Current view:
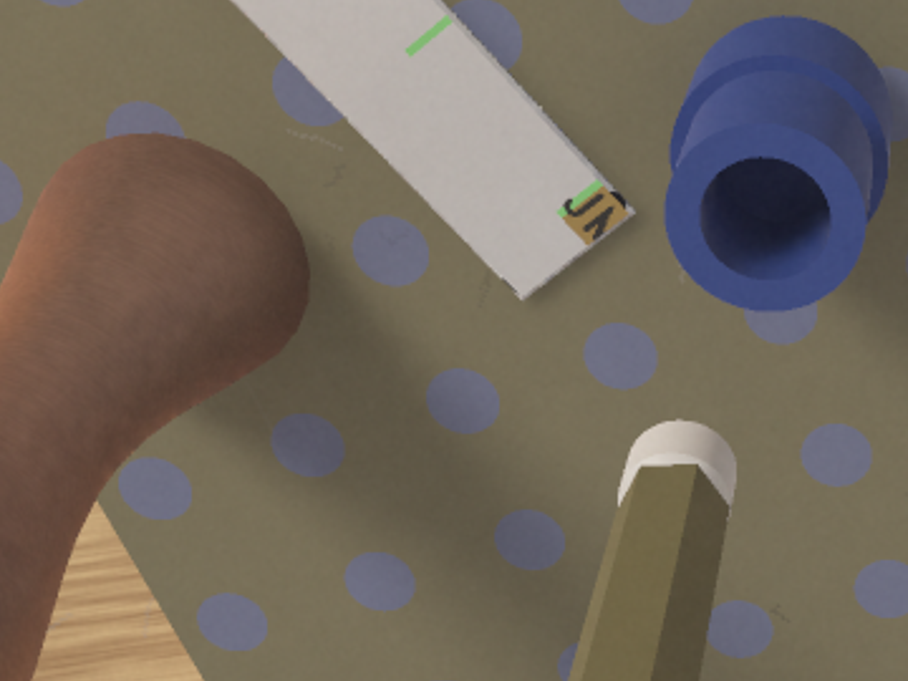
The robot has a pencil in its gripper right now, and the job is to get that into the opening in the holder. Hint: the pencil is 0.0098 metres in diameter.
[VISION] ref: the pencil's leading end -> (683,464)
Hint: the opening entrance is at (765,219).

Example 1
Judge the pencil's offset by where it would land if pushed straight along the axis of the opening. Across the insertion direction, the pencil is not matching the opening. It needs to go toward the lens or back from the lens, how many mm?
Back from the lens, 3 mm.
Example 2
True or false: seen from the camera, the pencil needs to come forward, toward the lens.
False
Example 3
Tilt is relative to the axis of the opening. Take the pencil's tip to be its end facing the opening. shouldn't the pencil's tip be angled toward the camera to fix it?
yes
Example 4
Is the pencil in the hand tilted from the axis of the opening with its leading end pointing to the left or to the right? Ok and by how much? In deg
1° left
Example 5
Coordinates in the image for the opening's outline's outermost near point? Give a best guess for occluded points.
(780,159)
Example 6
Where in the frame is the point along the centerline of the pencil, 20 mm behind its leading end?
(658,571)
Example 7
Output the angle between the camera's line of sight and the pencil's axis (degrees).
27
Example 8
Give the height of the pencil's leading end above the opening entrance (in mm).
71
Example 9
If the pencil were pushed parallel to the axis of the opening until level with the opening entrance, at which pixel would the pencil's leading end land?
(755,192)
